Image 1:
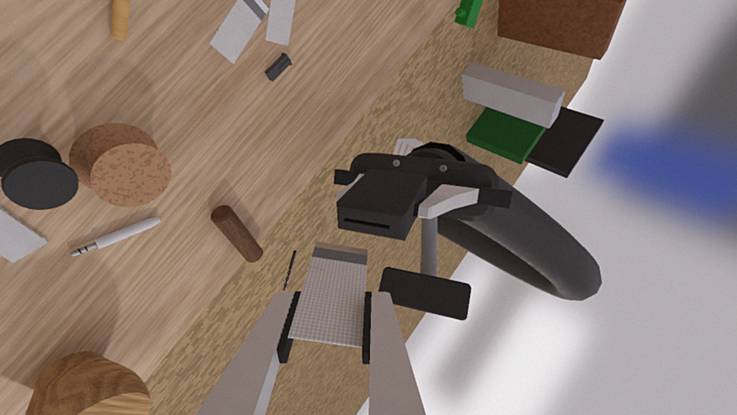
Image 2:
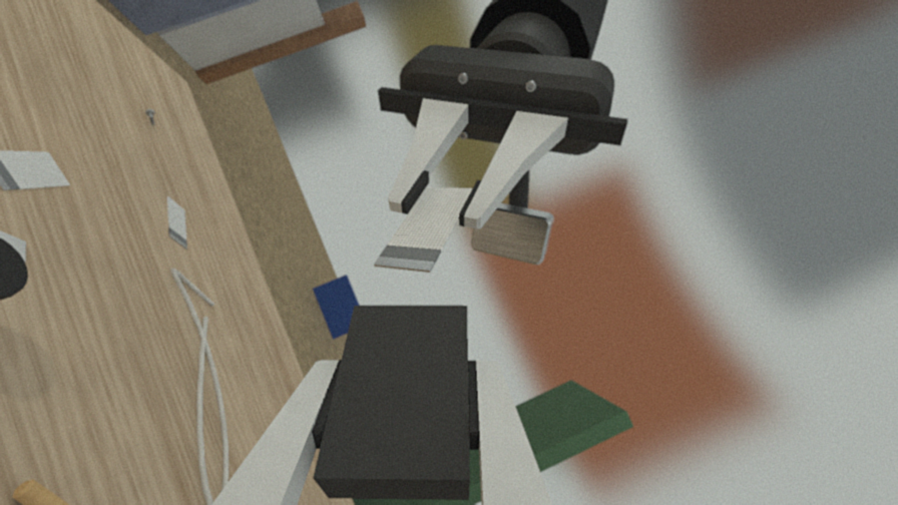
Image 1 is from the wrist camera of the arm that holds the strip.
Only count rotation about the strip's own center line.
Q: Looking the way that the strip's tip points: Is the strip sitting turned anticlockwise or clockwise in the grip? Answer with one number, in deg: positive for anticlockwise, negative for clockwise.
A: -11
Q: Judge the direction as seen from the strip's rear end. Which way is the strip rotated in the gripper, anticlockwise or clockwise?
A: clockwise
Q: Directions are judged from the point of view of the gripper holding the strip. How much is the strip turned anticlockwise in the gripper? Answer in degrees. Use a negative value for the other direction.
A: -11
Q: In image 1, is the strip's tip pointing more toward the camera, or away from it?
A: away
